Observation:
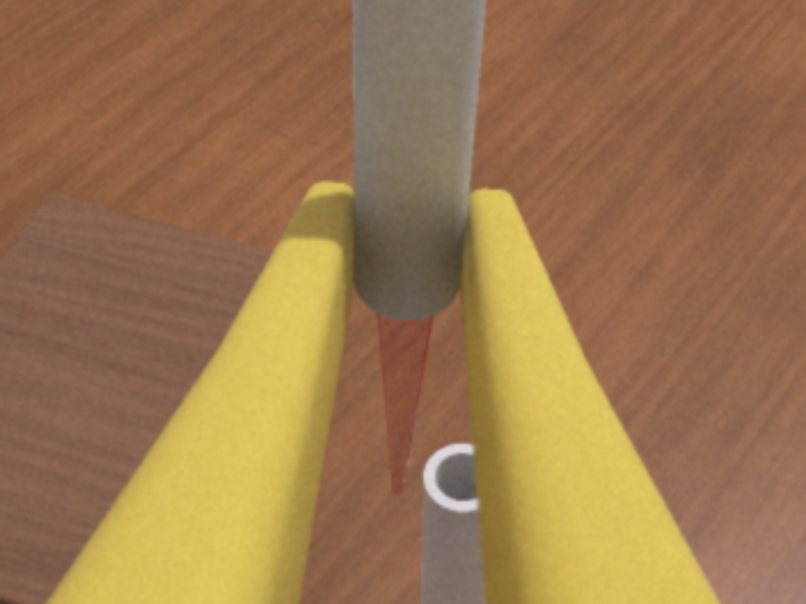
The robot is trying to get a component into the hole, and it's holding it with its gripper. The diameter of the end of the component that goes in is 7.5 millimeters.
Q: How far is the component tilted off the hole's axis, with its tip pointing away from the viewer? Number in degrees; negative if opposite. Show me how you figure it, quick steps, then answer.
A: Tip at [397, 490]
50 mm back along its center line: [407, 264]
If it were straight, that would be at [397, 253]
The difference has a component of 10.3 px toward the viewer
At about 6.66 px/mm, that's 10.3 / 6.66 = 1.5 mm
Its top leans asin(1.5 / 50) = 2° that way, so its tip points away from the viewer
Answer: +2
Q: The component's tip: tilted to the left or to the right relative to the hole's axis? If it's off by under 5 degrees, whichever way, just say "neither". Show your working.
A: Tip at [397, 490]
50 mm back along its center line: [407, 264]
If it were straight, that would be at [397, 253]
The difference has a component of 11.4 px to the right
At about 8.82 px/mm, that's 11.4 / 8.82 = 1.3 mm
Its top leans asin(1.3 / 50) = 1° that way, so its tip points to the left
Answer: neither
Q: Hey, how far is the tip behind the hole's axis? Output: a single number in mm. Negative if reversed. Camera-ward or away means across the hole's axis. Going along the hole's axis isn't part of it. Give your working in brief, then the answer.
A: Tip at [397, 490], hole at [462, 476]
Gap along the axis ≈ 5.0 mm
Pushed straight in, it lands at [397, 509]
Its miss has a component of 34.3 px toward the viewer
Scale that way ≈ 6.07 px/mm
Offset = 34.3 / 6.07 = 5.7 mm
Answer: -5.7
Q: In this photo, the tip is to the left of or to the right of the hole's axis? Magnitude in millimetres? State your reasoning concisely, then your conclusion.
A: Tip at [397, 490], hole at [462, 476]
Gap along the axis ≈ 5.0 mm
Pushed straight in, it lands at [397, 509]
Its miss has a component of 64.1 px to the left
Scale that way ≈ 6.99 px/mm
Offset = 64.1 / 6.99 = 9.2 mm
Answer: 9.2 mm left
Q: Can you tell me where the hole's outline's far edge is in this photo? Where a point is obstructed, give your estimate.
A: [463, 453]
